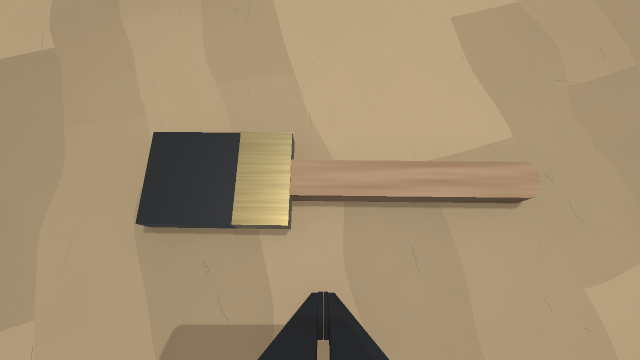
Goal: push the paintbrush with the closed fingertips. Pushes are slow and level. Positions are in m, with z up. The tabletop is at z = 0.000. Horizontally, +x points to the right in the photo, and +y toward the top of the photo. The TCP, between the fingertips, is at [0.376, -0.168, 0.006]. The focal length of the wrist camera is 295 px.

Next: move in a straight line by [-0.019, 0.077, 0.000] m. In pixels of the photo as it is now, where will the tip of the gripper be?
[287, 141]

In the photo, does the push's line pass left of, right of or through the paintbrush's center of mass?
Through it

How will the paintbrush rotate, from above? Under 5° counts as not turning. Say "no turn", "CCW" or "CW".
no turn

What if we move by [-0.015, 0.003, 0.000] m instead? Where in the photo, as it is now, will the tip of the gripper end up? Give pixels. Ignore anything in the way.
[289, 293]
